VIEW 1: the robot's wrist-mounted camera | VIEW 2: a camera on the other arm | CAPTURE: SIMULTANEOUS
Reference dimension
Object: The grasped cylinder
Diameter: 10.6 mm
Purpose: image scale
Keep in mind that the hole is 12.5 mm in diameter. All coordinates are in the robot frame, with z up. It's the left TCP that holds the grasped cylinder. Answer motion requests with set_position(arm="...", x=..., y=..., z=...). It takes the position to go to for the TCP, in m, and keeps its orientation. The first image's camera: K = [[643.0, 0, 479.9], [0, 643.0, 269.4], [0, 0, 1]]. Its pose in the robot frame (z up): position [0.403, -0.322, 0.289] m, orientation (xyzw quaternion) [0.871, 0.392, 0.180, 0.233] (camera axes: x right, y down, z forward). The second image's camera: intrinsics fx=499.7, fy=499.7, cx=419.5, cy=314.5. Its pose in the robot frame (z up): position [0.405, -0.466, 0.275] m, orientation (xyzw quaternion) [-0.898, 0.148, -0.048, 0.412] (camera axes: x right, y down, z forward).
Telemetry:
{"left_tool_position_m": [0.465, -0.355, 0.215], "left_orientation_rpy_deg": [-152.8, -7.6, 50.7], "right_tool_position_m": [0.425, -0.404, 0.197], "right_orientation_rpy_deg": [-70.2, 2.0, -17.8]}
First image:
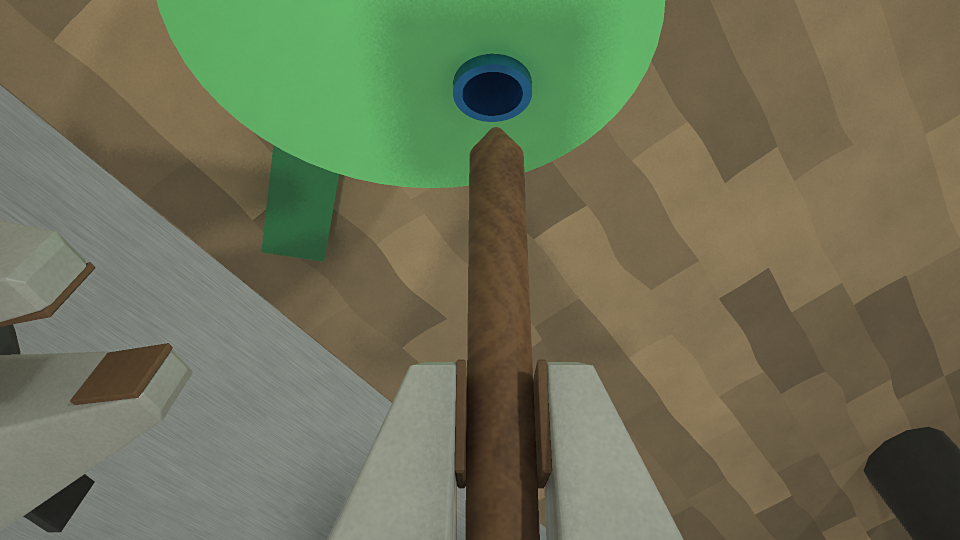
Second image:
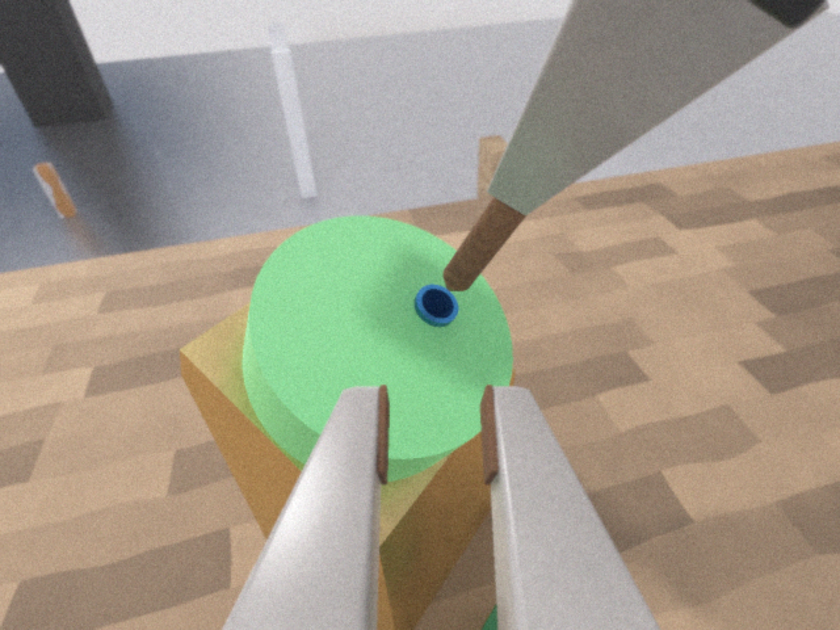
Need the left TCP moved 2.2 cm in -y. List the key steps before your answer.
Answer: Now at [0.465, -0.355, 0.215]
Move by [0.000, -0.022, 0.000]
x: 0.465 + 0.000 = 0.465
y: -0.355 - 0.022 = -0.377
z: 0.215 + 0.000 = 0.215
=> set_position(arm="left", x=0.465, y=-0.377, z=0.215)
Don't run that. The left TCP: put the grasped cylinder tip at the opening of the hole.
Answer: set_position(arm="left", x=0.462, y=-0.352, z=0.207)
